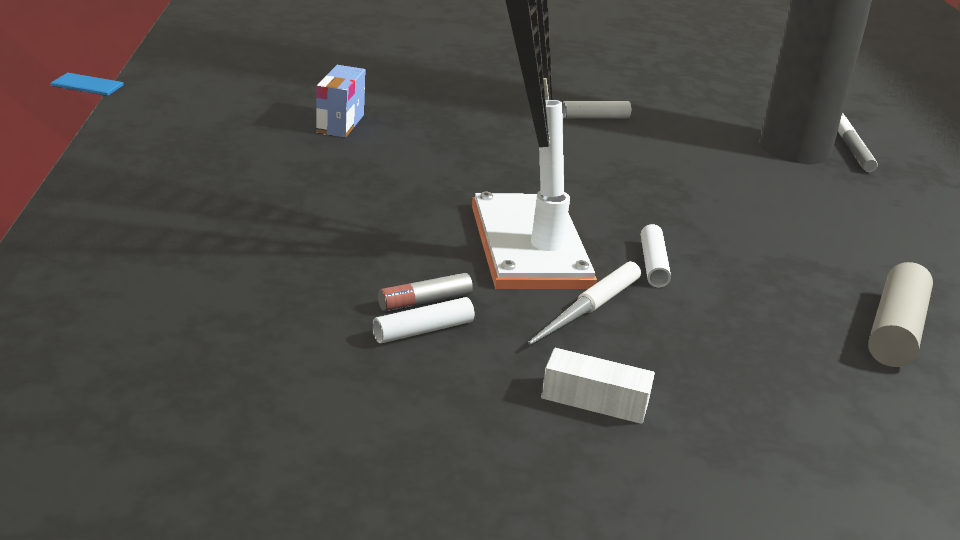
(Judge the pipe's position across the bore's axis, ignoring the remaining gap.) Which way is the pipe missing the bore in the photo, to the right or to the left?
It's missing it to the left.
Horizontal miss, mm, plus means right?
-0.8 mm
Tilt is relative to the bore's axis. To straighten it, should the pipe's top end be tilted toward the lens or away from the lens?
Toward the lens, 6 degrees.
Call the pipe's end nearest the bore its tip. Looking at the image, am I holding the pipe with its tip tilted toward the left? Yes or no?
No
